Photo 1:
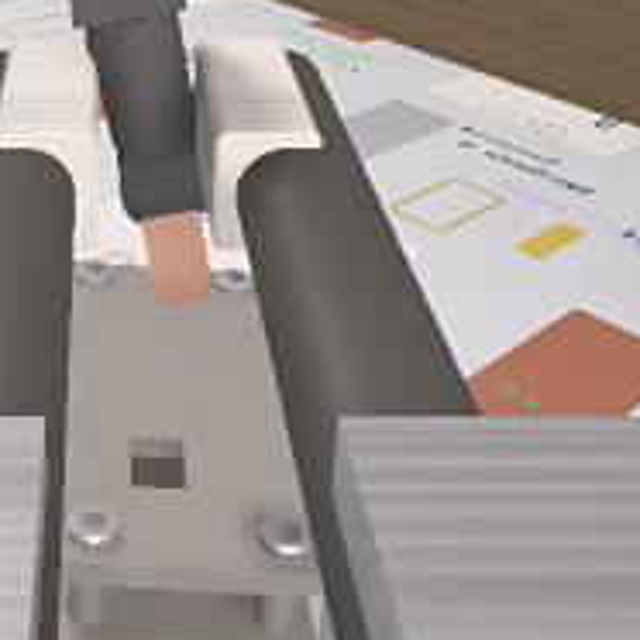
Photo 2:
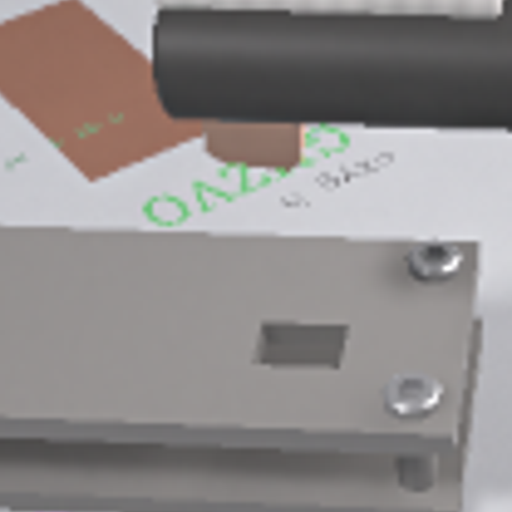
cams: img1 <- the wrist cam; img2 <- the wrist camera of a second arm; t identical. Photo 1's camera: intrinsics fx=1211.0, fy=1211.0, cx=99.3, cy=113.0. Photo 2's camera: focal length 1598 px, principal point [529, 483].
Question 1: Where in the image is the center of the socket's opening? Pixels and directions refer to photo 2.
[300, 344]

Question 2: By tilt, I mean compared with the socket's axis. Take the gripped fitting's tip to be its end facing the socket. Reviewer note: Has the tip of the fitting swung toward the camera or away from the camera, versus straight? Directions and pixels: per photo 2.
The tip has swung 16.4° away from the camera.

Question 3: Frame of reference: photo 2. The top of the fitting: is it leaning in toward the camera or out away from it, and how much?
In toward the camera, 16.4 degrees

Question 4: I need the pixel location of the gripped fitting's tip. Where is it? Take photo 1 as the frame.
[184, 284]

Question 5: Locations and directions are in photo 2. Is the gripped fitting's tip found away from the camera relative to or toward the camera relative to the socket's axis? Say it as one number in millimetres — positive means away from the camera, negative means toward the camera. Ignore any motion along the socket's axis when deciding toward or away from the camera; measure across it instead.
+1.5

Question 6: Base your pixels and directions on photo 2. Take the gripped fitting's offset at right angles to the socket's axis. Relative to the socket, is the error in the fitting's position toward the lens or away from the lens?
Away from the lens

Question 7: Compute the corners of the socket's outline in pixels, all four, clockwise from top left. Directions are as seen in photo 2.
[262, 322], [348, 325], [339, 368], [250, 364]

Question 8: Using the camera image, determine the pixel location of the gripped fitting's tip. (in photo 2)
[259, 148]

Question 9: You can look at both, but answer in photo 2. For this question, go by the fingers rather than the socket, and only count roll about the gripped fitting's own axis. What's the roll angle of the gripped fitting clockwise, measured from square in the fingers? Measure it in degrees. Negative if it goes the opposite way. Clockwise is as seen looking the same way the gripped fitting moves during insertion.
-1.3

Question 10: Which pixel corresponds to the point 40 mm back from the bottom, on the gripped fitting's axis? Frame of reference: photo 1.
[132, 20]

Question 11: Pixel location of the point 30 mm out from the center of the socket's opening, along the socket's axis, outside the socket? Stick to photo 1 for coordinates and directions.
[178, 278]

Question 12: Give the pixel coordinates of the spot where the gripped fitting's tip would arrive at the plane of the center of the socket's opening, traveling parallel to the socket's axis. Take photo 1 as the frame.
[165, 454]

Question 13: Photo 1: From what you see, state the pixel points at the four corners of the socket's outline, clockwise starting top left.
[129, 436], [182, 439], [188, 489], [130, 486]

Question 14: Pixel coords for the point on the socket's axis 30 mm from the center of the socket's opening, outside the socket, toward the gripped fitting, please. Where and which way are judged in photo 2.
[270, 140]

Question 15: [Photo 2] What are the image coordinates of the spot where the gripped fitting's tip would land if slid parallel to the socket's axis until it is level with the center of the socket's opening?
[288, 338]

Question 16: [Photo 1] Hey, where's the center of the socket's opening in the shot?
[157, 462]
